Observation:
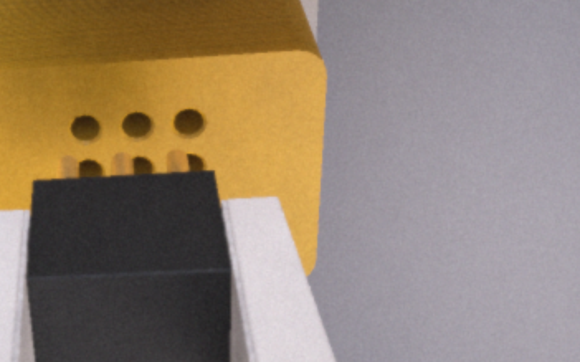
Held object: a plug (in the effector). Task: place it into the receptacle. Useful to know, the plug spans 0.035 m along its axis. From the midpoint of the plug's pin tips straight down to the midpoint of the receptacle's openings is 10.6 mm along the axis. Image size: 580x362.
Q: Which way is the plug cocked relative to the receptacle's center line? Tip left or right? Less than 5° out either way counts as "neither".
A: neither

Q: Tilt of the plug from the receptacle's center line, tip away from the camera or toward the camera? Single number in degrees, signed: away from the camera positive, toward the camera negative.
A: 0

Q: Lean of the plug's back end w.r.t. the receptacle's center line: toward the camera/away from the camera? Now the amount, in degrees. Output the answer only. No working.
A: 0°

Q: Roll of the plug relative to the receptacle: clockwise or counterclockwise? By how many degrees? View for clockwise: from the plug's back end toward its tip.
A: 0°

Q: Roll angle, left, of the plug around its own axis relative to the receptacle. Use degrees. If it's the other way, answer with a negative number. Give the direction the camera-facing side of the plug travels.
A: 0
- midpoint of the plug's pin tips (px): (123, 184)
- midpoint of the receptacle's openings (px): (137, 148)
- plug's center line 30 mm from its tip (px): (129, 306)
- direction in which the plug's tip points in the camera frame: [0.07, -0.56, 0.82]
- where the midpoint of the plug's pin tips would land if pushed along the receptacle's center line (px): (121, 149)
